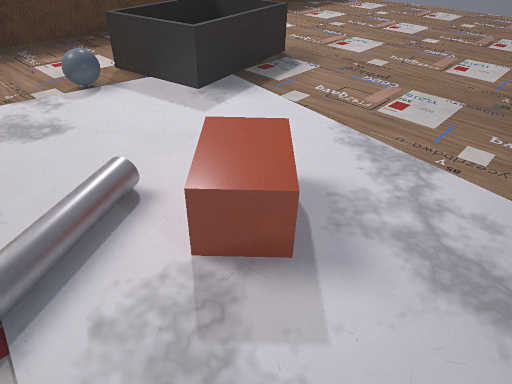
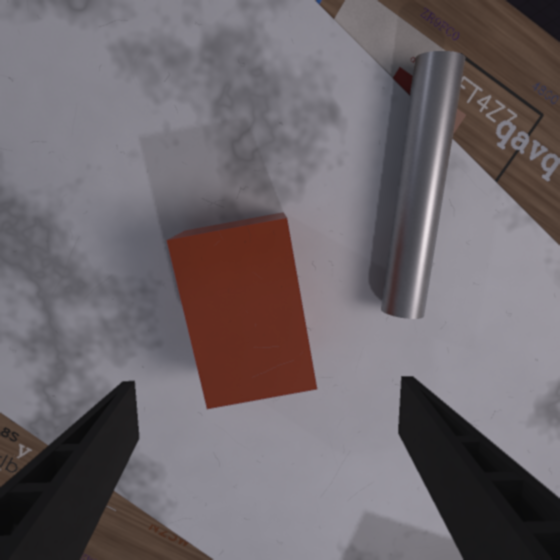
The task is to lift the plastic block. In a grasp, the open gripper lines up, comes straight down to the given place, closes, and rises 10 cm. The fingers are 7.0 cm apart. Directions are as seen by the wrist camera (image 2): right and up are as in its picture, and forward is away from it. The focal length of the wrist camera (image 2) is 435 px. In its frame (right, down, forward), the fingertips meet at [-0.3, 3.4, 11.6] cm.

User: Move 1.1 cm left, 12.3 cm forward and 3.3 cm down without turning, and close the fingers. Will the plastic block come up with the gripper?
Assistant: No.

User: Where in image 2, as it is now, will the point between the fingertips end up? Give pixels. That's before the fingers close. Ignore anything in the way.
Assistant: [254, 401]

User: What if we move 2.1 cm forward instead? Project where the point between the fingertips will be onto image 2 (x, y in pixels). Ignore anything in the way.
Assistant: [271, 387]

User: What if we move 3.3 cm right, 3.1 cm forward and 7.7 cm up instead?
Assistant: [367, 153]

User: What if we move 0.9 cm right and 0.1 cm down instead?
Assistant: [302, 410]

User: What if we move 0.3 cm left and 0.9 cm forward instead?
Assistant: [259, 397]

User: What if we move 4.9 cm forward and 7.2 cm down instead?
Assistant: [272, 559]

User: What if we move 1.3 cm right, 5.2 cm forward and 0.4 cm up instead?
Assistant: [306, 356]

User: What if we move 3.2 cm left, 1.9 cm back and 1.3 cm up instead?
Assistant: [125, 374]

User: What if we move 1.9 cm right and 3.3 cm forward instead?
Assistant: [327, 378]
